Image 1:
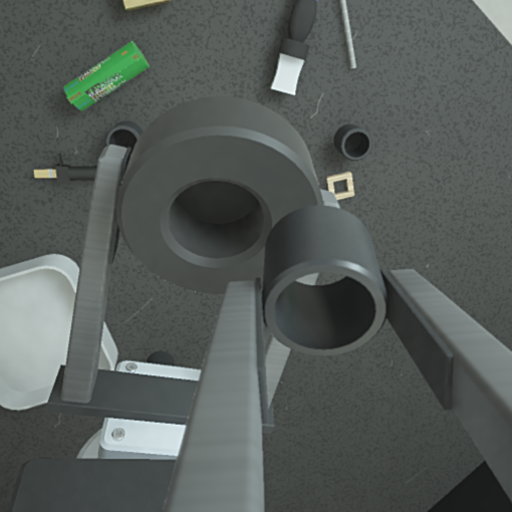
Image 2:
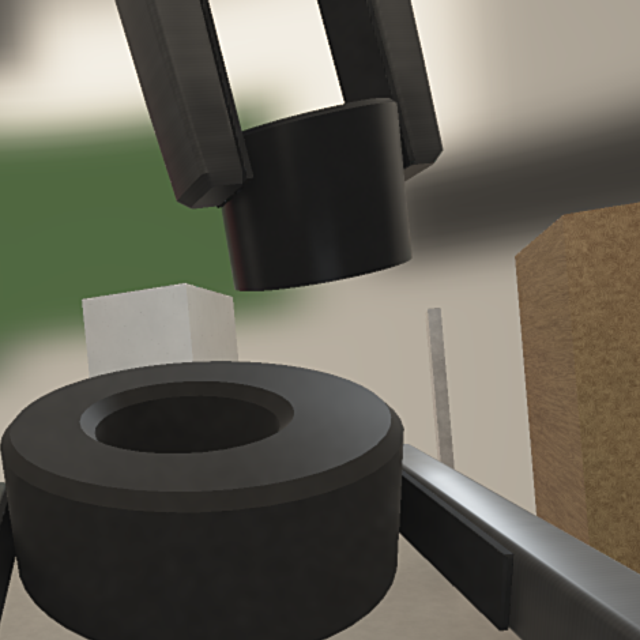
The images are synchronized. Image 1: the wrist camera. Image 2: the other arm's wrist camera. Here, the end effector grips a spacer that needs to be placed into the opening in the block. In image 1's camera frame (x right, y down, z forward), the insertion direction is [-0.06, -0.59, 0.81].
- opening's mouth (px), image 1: (216, 226)
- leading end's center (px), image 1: (318, 251)
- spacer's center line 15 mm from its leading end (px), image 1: (322, 290)
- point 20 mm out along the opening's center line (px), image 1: (215, 274)
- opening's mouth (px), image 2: (184, 411)
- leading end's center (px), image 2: (319, 272)
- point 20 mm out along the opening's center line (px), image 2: (177, 276)
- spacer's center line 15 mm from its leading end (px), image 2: (306, 173)
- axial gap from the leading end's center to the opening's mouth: 17.2 mm
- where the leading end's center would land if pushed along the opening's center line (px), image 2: (318, 377)
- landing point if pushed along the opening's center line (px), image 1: (308, 212)
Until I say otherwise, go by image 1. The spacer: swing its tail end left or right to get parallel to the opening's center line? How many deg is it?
5.3 degrees right
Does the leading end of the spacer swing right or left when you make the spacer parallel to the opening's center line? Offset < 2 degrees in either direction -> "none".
left
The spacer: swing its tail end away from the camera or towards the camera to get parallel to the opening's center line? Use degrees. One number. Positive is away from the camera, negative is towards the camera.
5.7
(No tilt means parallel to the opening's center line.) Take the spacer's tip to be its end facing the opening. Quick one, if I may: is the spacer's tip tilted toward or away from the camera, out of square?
Away
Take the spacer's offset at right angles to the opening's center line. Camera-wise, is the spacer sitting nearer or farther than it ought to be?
nearer
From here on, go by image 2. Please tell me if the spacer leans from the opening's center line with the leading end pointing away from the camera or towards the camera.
towards
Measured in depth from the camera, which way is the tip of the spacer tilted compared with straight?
Toward the camera
